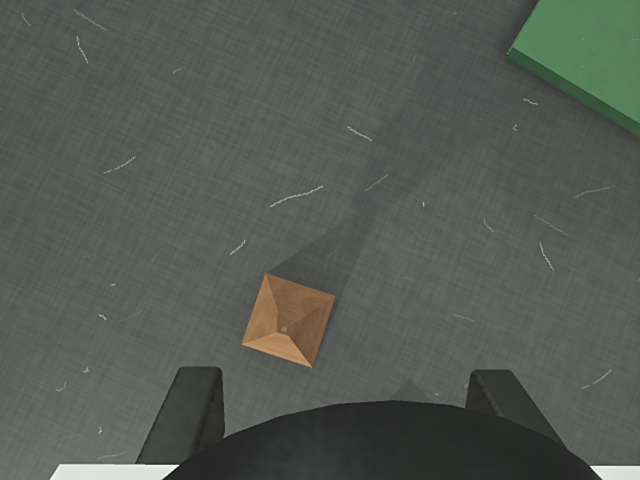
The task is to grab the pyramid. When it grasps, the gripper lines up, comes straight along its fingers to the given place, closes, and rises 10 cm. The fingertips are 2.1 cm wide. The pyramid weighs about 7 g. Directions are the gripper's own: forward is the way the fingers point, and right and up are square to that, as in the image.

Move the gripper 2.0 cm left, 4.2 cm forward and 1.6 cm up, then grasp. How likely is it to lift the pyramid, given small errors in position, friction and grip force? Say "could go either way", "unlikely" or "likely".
unlikely

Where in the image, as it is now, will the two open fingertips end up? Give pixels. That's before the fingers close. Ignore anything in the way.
(184, 274) and (368, 277)

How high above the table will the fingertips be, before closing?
2.6 cm

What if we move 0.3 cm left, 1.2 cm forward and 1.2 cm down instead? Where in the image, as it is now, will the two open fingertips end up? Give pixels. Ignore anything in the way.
(224, 403) and (434, 404)

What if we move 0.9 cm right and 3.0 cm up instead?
(259, 292) and (517, 296)

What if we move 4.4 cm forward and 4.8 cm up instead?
(243, 180) and (437, 184)

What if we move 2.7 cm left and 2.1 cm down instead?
(126, 460) and (355, 461)
